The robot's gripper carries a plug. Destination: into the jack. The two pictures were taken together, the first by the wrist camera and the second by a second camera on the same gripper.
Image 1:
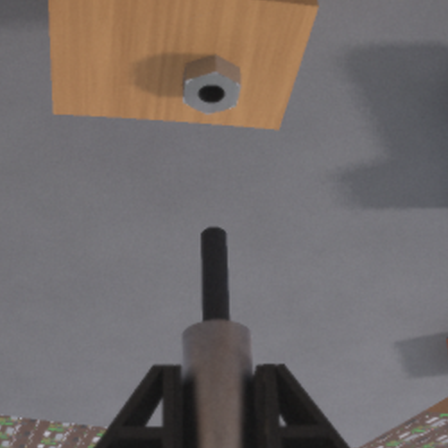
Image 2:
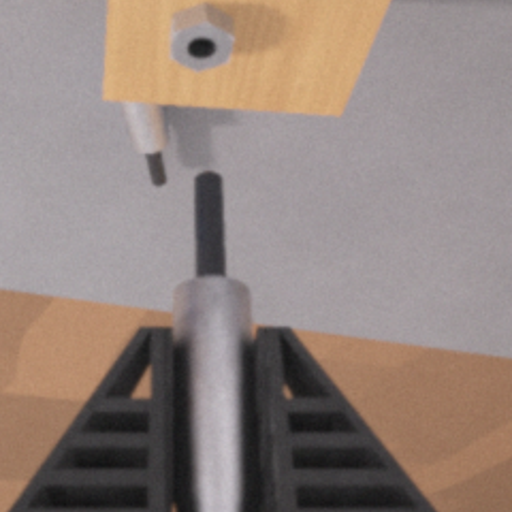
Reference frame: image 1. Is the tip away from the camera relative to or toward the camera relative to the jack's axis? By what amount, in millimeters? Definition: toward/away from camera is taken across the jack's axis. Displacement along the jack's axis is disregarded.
away, 2.5 mm
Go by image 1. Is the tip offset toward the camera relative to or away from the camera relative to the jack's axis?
away
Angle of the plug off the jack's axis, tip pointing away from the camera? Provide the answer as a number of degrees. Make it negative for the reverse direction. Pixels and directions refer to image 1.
2
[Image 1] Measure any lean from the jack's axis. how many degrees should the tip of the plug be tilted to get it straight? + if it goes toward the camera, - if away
+2°
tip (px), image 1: [213, 231]
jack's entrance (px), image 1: [211, 93]
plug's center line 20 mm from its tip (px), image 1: [216, 348]
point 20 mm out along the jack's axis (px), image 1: [214, 186]
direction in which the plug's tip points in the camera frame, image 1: [0.00, -0.86, 0.51]
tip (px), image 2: [208, 176]
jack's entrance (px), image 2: [201, 48]
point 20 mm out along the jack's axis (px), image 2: [205, 148]
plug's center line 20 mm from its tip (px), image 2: [211, 309]
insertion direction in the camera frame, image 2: [0.00, -0.85, 0.53]
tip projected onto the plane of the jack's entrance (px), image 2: [203, 36]
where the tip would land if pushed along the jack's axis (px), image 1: [210, 103]
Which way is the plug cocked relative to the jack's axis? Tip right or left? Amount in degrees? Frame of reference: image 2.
0 degrees
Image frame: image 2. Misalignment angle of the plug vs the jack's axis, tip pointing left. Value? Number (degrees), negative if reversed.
0
